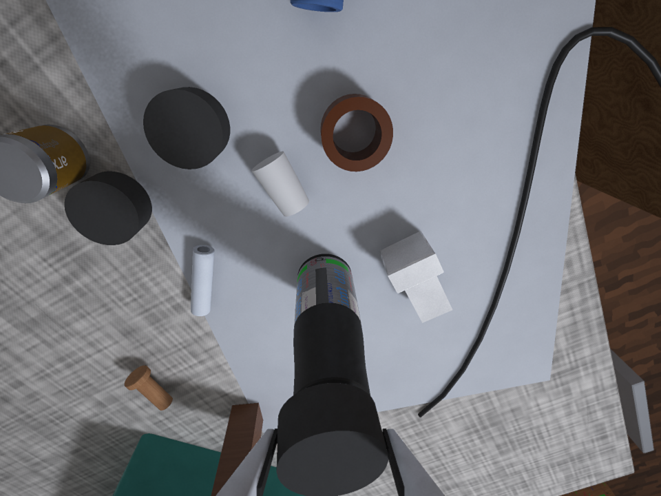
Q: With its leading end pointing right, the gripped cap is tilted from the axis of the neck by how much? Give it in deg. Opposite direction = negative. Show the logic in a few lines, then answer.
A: Leading end at (327, 416)
10 mm back along its center line: (330, 440)
If it were straight, that would be at (328, 440)
The difference has a component of 1.7 px right
At about 2.65 px/mm, that's 1.7 / 2.65 = 0.6 mm
Its tail end leans asin(0.6 / 10) = 3° that way, so its leading end points left
=> -3
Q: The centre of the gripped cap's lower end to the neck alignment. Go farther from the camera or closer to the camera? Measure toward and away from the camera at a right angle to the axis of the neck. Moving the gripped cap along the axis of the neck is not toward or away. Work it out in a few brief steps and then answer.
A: Leading end at (327, 416), neck at (332, 406)
Gap along the axis ≈ 12.6 mm
Pushed straight on, it lands at (326, 390)
Its miss has a component of 16.0 px closer to the camera
Scale that way ≈ 1.53 px/mm
Offset = 16.0 / 1.53 = 10.5 mm
=> farther
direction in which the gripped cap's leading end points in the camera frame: [-0.11, -0.48, 0.87]
